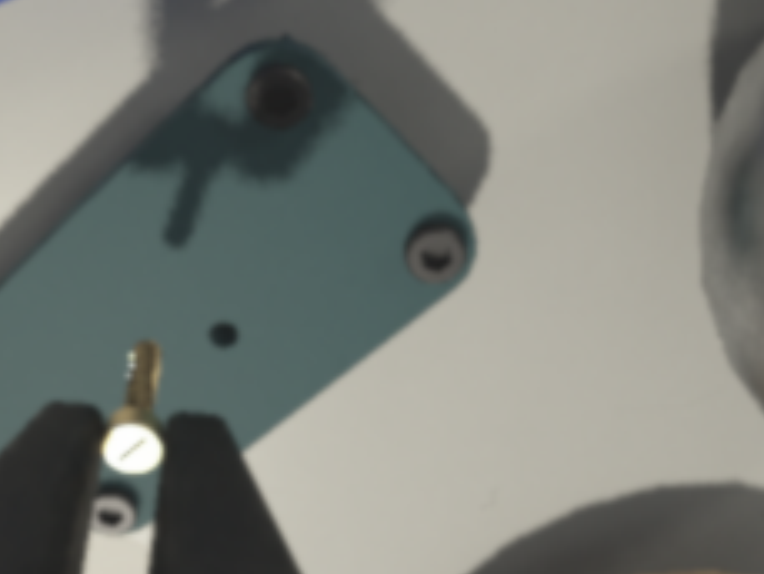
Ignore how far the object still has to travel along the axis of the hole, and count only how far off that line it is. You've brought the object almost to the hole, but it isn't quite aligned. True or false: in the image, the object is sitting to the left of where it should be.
True

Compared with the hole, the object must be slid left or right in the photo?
Right

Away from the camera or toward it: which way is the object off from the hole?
toward
